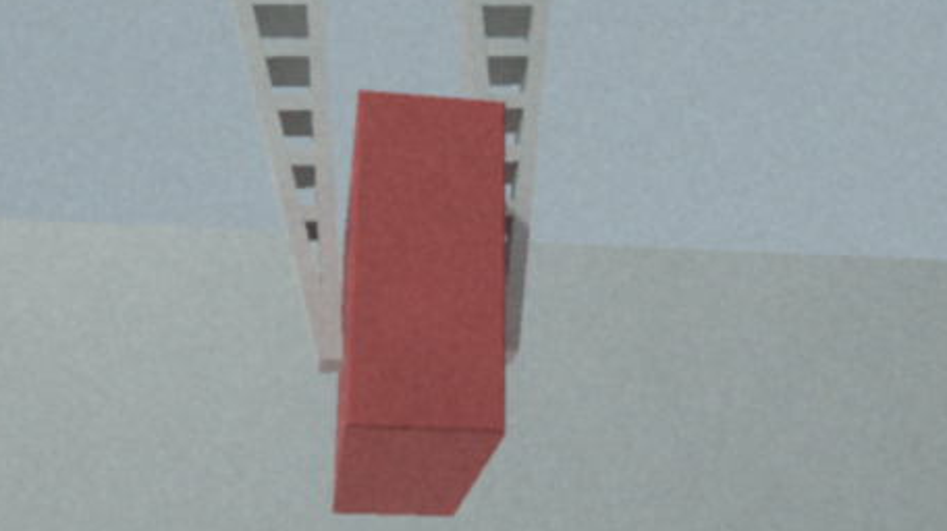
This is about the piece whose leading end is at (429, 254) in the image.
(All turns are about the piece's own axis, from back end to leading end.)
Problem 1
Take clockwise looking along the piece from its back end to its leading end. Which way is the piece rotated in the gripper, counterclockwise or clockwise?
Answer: Counterclockwise
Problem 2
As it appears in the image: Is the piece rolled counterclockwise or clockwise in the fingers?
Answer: Clockwise
